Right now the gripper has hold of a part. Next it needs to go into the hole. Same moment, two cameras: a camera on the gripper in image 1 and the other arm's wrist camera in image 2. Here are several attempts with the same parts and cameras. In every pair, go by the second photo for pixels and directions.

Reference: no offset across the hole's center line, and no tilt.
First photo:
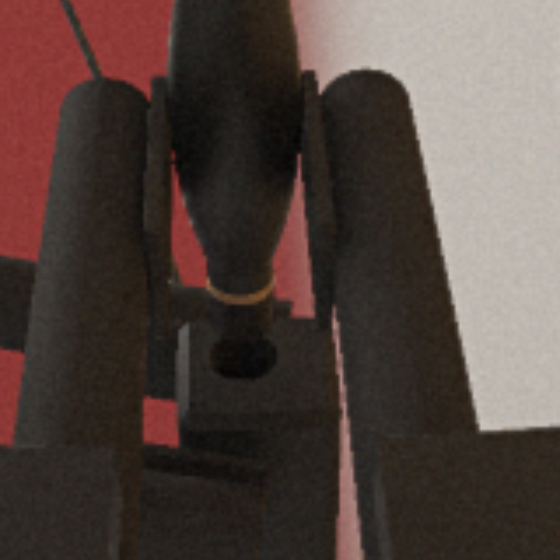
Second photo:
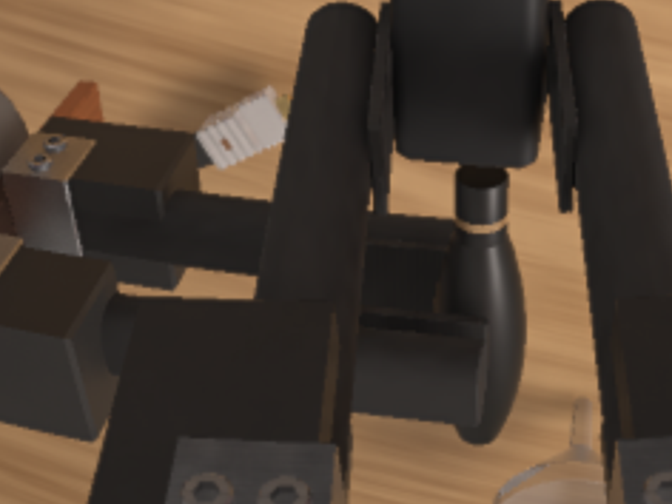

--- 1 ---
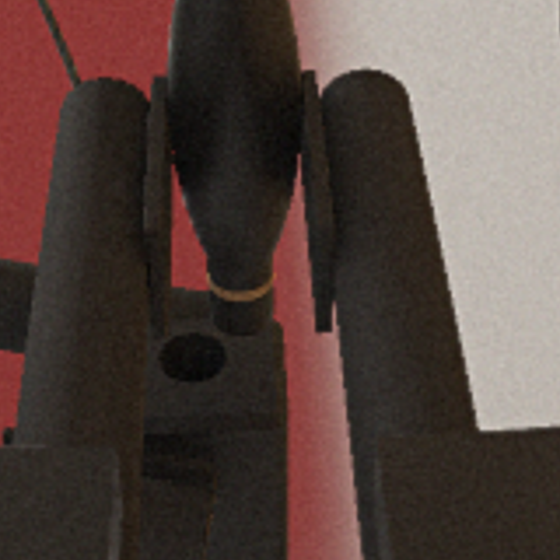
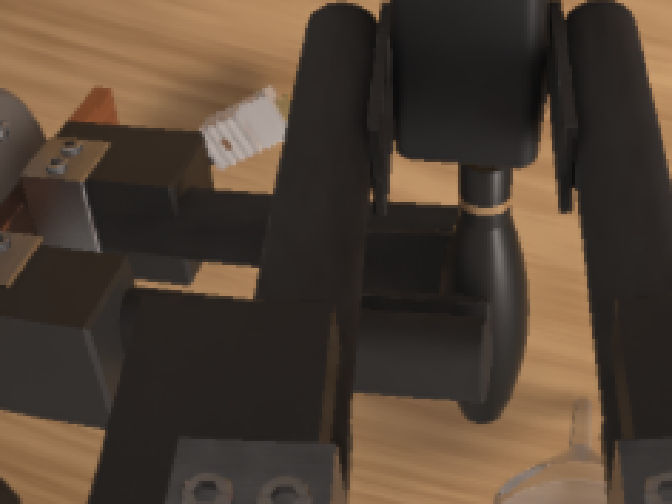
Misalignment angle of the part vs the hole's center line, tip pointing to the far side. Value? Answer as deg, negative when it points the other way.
0

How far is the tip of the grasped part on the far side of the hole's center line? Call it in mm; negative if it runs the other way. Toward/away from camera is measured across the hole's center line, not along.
8

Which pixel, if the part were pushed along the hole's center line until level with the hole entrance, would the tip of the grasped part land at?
(486, 114)

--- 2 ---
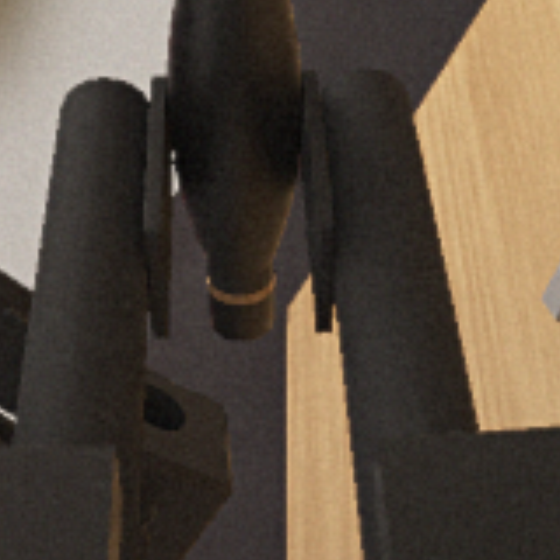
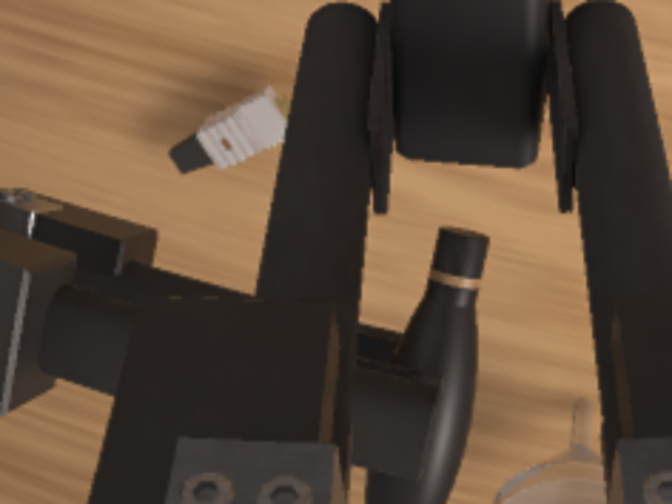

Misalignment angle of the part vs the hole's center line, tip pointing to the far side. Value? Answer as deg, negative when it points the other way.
30

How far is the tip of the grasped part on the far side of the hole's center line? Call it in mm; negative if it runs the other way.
3

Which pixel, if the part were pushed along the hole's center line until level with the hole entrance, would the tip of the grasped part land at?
(465, 129)

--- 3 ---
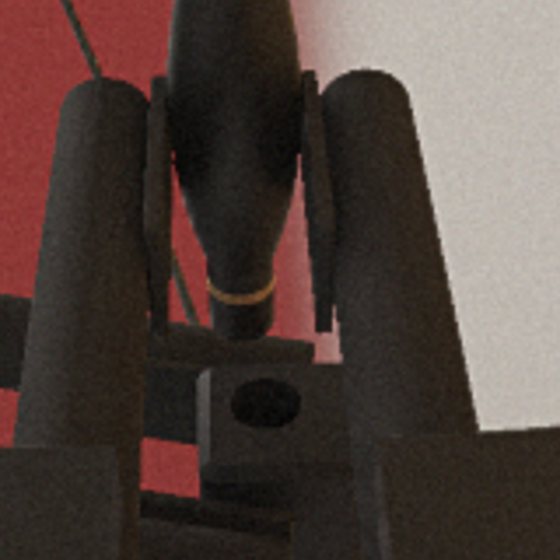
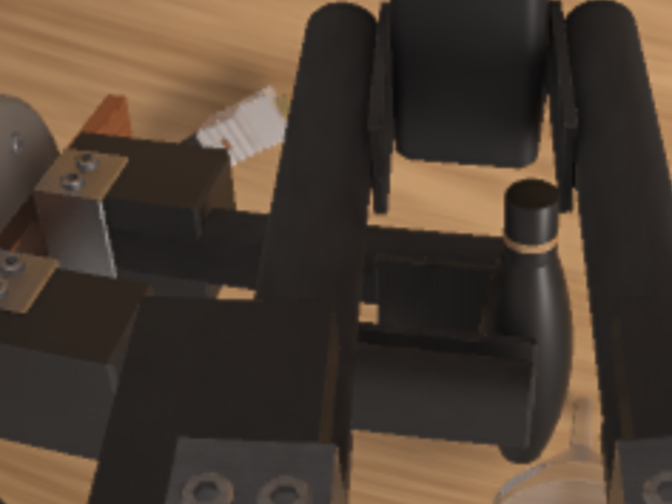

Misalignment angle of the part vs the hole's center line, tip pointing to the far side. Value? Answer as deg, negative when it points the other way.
0

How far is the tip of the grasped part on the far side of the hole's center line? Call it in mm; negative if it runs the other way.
-4

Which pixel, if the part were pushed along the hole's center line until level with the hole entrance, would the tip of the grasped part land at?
(534, 152)
